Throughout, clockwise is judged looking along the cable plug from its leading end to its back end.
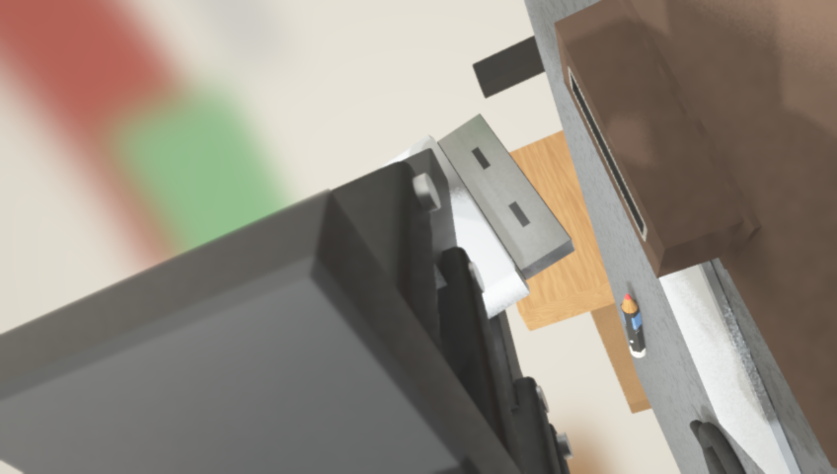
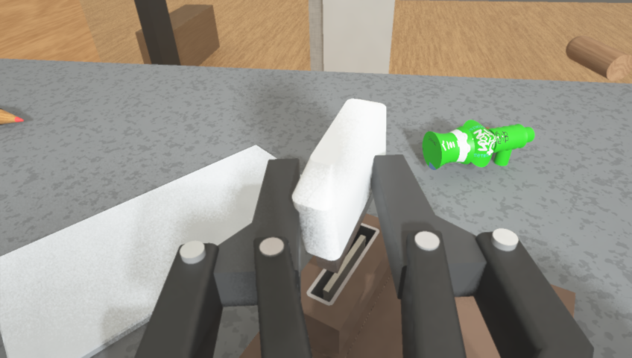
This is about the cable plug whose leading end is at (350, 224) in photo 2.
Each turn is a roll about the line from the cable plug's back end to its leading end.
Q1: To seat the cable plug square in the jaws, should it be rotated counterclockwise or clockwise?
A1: clockwise
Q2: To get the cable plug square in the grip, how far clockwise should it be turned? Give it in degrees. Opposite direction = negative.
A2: +28
